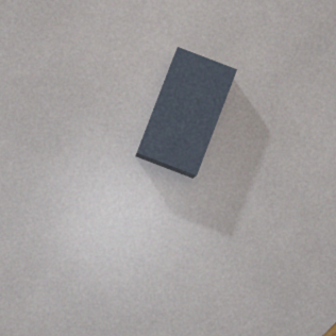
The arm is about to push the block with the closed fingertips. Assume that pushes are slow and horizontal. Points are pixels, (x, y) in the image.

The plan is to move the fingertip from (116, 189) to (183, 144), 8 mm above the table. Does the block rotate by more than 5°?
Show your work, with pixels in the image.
In the image, it goes mostly right.
The center of mass is at (185, 113).
The push's line passes below the center of mass.
Pushing right, below the center of mass, turns it counterclockwise.
Answer: Yes.
